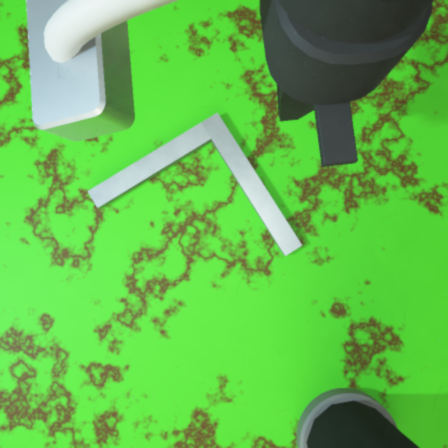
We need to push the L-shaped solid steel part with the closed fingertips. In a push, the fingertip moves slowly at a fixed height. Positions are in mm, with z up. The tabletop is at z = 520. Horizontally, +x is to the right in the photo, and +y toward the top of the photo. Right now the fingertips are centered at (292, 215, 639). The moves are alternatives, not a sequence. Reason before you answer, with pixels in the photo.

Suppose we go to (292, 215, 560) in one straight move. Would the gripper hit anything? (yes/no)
Path of the gripper's tip: (287, 114) to (275, 144)
Height above the table: 119 mm to 40 mm
Nothing is in the way.
Answer: no

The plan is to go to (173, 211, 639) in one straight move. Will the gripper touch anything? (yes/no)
Path of the gripper's tip: (287, 114) to (119, 120)
Height above the table: 119 mm to 119 mm
Nothing is in the way.
Answer: no

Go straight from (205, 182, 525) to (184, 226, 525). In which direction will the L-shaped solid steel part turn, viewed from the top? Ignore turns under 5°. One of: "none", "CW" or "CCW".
Center of mass: (204, 175)
Path: (180, 188) to (158, 142)
Looking along the push, its line passes 26 mm left of the center of mass.
Pushing on the left turns it clockwise.
Answer: CW

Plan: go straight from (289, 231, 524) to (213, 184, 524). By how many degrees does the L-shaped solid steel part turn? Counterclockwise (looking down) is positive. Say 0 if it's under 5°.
Center of mass: (204, 175)
Path: (267, 137) to (188, 186)
The line of the push goes through the center of mass.
That leaves almost no lever to turn it.
Answer: 0

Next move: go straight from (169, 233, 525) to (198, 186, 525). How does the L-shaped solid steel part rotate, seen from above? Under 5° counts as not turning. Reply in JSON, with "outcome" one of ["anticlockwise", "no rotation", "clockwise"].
Center of mass: (204, 175)
Path: (143, 135) to (172, 183)
Looking along the push, its line passes 30 mm right of the center of mass.
Pushing on the right turns it counterclockwise.
Answer: {"outcome": "anticlockwise"}
